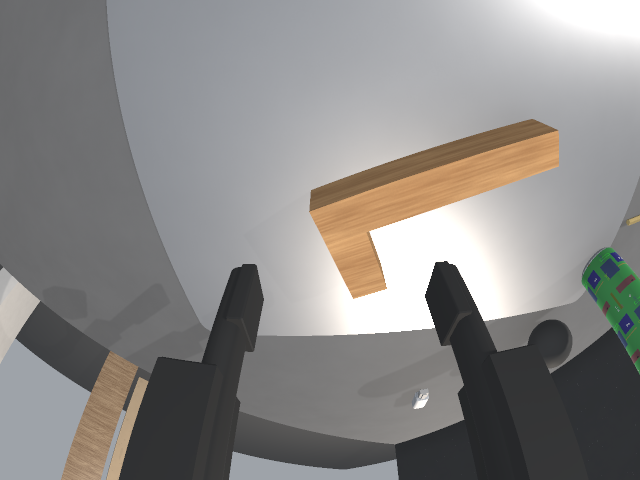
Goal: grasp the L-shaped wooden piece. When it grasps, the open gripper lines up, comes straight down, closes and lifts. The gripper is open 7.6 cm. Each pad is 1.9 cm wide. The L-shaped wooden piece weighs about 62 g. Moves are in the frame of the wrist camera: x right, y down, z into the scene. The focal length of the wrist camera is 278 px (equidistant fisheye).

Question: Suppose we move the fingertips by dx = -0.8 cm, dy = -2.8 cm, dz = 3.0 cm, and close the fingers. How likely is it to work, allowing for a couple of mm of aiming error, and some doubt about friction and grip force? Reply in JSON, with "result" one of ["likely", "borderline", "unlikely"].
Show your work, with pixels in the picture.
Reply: Open fingertips: (257, 222) and (396, 221)
Their height above the table: 1.5 cm
Way in: a finger hits the L-shaped wooden piece at (413, 215).
Answer: {"result": "unlikely"}

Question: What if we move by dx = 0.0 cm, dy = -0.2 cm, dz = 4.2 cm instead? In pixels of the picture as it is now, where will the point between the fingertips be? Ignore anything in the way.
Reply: (339, 268)

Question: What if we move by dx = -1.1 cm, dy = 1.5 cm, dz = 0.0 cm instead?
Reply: (321, 316)
